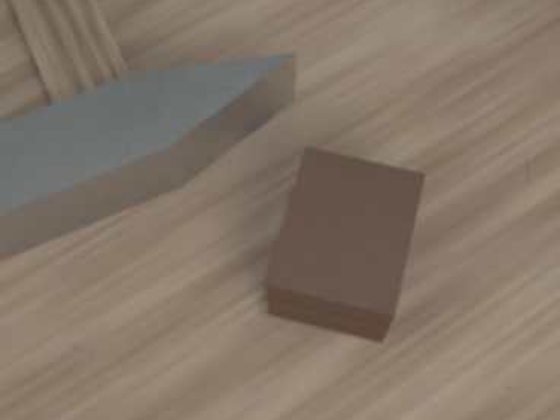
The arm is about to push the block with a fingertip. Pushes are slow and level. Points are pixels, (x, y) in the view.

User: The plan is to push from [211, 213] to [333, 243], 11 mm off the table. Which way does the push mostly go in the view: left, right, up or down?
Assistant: right

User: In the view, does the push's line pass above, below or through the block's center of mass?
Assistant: Through it

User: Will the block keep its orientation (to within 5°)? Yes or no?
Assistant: Yes
